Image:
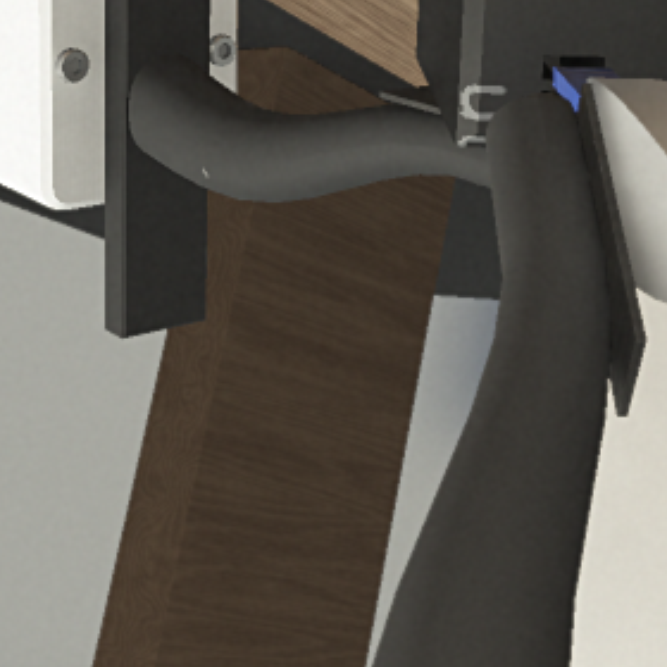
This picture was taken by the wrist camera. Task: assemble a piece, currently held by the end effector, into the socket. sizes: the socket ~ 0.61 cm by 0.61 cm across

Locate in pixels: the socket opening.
(572, 86)
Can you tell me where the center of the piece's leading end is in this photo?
(579, 94)
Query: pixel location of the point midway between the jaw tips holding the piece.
(623, 121)
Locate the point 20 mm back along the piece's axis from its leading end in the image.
(623, 142)
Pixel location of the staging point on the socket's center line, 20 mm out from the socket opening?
(613, 131)
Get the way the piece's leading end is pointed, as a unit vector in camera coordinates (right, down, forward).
[-0.01, -0.23, 0.97]
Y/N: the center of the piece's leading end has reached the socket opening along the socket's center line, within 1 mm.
No
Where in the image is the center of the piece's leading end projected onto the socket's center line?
(579, 94)
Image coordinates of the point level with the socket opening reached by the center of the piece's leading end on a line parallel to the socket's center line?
(572, 86)
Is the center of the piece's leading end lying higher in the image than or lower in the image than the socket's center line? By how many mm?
0.0 mm
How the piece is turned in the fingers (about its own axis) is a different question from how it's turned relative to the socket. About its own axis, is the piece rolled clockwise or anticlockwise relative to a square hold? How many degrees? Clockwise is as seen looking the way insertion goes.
0 degrees
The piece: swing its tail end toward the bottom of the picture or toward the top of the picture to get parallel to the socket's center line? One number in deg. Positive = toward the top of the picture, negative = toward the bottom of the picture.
0
